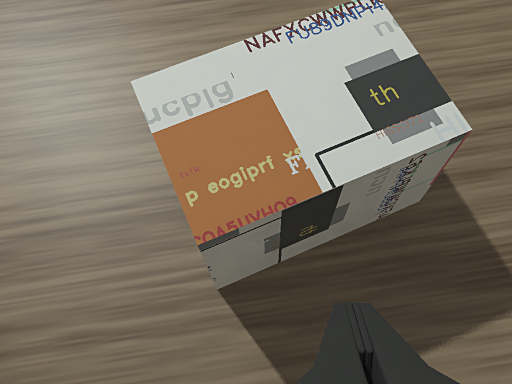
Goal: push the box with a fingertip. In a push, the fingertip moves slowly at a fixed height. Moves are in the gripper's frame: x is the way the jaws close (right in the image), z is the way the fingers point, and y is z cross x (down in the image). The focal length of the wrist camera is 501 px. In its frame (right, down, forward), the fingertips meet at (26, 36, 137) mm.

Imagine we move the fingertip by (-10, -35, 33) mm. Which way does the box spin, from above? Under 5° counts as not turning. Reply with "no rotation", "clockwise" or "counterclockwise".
no rotation
